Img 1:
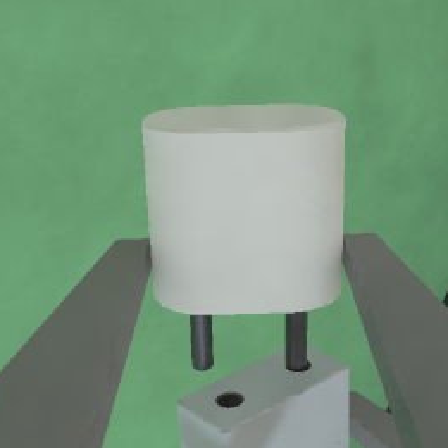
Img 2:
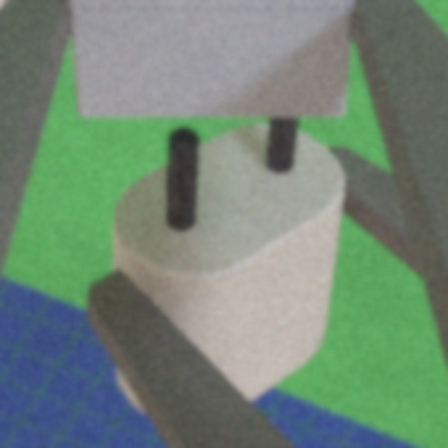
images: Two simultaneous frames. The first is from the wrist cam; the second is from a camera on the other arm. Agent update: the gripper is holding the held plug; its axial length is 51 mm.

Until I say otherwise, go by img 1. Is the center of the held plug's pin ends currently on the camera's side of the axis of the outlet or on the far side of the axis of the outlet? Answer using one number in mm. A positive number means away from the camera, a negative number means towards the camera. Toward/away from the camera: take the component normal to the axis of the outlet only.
-2.0
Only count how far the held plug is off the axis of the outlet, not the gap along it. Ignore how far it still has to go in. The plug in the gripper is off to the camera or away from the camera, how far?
To the camera, 2.0 mm.
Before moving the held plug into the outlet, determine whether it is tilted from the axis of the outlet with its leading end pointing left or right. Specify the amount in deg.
Left, 1.6 degrees
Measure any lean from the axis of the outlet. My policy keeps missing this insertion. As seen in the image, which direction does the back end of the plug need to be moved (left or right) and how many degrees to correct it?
Left, 1.6 degrees
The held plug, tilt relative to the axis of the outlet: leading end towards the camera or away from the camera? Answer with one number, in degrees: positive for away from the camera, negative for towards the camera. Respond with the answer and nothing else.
-1.3
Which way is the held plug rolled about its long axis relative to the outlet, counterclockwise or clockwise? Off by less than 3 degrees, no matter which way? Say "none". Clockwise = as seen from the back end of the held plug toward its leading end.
Clockwise
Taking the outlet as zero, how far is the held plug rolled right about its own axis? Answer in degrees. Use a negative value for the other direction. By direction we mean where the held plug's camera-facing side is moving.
-39.6
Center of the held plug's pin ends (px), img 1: (249, 365)
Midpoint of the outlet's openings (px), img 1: (265, 382)
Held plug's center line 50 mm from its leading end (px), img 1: (243, 122)
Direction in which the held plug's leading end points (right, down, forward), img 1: [0.02, 0.94, 0.34]
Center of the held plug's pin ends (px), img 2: (237, 106)
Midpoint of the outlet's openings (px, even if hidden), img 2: (211, 79)
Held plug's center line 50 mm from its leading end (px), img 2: (222, 339)
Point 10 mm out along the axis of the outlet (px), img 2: (211, 134)
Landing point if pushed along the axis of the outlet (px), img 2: (237, 77)
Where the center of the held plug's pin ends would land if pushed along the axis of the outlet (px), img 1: (250, 388)
